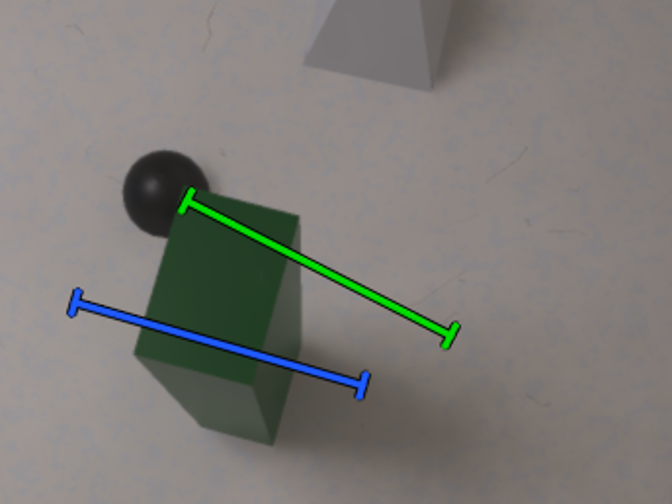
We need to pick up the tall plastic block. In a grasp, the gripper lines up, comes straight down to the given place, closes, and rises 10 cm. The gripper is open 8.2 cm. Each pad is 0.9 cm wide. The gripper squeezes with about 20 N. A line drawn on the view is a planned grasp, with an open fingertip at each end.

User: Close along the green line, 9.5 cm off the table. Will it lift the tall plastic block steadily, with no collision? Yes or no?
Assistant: No
